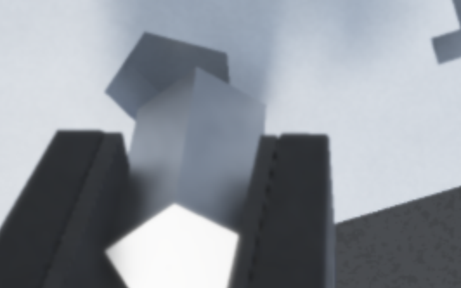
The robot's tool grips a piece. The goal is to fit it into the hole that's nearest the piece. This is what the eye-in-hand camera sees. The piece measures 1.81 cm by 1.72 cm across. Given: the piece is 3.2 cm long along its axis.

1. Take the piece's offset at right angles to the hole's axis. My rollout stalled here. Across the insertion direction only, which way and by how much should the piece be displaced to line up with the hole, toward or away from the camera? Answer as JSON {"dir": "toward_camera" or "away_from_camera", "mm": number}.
{"dir": "toward_camera", "mm": 3}
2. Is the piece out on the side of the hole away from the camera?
Yes
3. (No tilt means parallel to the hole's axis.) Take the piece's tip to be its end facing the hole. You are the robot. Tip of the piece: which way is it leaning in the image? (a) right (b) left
a
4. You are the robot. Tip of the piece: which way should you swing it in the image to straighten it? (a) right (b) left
b
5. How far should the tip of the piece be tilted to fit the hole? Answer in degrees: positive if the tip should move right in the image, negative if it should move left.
-1.6°
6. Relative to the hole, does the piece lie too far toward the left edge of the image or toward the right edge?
It lies too far toward the right edge.
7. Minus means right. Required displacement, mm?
5 mm
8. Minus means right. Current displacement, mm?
-5 mm
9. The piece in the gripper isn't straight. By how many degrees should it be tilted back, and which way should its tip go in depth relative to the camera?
1.9°, tip away from the camera
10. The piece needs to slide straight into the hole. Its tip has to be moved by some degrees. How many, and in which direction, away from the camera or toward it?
1.9 degrees, away from the camera.
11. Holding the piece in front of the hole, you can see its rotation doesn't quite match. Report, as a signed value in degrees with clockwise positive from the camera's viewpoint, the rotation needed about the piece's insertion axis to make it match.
-16.3 degrees
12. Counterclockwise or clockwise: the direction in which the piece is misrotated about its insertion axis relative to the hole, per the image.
clockwise
